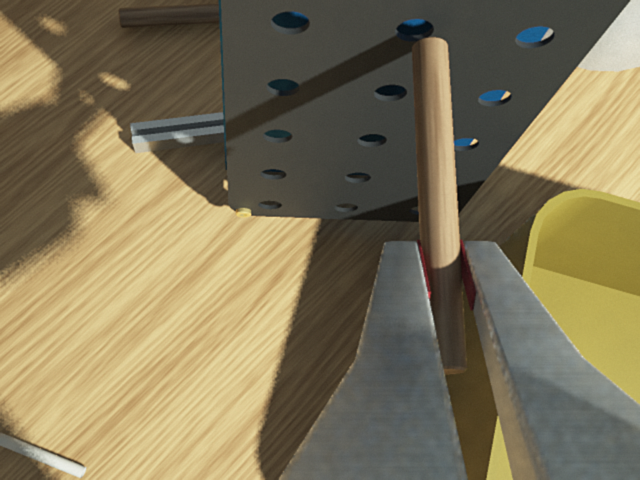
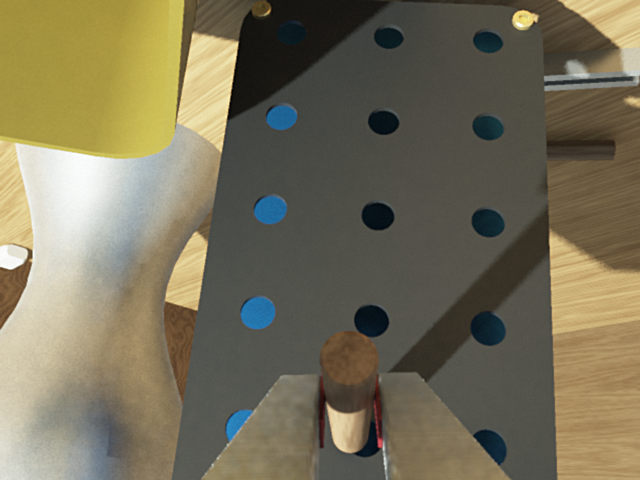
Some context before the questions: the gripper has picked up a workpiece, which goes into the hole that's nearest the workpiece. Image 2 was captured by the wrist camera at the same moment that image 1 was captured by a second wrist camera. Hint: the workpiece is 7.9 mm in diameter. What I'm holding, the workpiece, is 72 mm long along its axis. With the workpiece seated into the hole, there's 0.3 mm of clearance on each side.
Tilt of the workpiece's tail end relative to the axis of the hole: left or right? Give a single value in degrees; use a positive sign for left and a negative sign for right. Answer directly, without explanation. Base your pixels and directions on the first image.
+0.2
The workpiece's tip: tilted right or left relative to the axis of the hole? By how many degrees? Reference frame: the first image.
0.2° right
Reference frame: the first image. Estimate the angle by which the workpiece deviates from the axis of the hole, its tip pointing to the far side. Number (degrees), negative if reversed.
-0.1
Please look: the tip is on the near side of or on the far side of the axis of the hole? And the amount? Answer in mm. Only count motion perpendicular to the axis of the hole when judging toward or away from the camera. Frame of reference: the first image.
1 mm to the far side
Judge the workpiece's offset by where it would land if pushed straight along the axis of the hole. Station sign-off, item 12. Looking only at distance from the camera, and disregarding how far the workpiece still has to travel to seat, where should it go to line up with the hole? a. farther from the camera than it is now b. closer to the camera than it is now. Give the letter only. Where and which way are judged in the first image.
b
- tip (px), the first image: (429, 45)
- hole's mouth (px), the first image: (414, 30)
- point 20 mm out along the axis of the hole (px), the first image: (418, 110)
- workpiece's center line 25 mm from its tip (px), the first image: (434, 148)
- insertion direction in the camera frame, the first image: [0.00, -0.95, 0.31]
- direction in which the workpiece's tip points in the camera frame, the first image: [0.00, -0.95, 0.31]
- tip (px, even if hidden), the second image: (350, 434)
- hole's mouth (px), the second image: (364, 437)
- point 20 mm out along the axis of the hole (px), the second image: (365, 424)
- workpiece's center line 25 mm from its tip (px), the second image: (349, 416)
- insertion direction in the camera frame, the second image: [0.05, 0.38, 0.92]
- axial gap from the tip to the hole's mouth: 4 mm
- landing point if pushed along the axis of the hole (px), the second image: (350, 437)
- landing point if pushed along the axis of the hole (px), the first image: (428, 31)
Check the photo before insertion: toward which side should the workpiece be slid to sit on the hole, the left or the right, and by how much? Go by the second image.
The right, 3 mm
